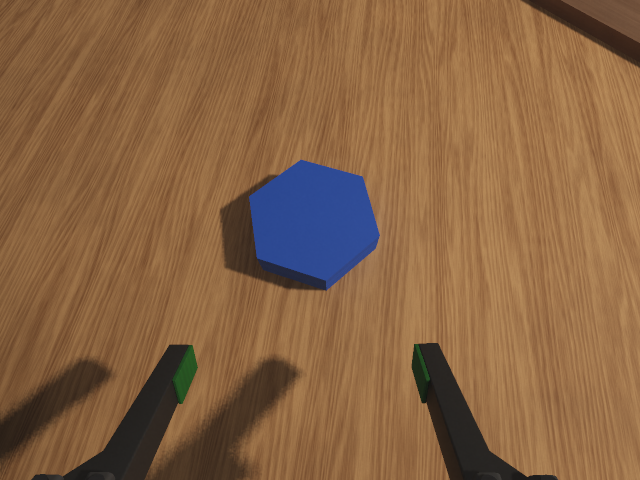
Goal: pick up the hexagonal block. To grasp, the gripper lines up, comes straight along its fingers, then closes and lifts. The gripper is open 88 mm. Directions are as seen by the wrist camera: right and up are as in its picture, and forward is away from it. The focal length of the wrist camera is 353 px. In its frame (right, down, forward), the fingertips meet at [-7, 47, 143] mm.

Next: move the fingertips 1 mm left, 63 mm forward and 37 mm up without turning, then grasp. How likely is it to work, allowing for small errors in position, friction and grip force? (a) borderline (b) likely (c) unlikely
a

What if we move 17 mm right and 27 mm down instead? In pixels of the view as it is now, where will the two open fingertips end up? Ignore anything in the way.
[238, 423] and [455, 423]

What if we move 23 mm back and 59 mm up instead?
[172, 206] and [430, 203]

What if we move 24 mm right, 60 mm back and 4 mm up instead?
[206, 422] and [583, 422]

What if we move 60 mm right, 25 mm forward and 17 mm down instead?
[339, 375] and [526, 374]
